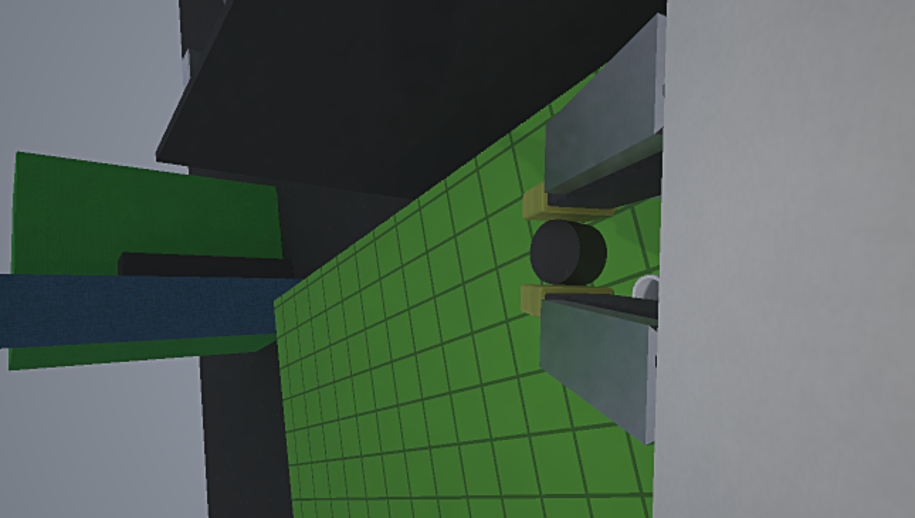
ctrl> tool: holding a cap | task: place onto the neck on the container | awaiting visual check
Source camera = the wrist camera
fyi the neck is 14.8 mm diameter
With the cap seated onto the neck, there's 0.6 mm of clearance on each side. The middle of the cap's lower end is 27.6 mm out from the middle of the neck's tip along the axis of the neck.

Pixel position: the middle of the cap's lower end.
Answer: (582, 255)
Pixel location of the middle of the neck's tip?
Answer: (649, 294)
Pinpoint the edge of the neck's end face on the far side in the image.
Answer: (631, 293)
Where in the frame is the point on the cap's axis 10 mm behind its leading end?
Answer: (563, 252)
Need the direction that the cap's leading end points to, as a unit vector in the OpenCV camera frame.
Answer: [0.70, 0.05, 0.72]
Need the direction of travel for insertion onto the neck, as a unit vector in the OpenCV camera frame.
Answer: [0.71, 0.02, 0.71]
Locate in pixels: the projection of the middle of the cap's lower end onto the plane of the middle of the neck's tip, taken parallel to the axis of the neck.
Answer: (627, 258)
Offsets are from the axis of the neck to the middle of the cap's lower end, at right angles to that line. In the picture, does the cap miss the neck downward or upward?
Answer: It misses upward in the picture.
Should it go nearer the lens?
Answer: Yes
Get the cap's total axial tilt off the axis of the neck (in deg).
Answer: 2
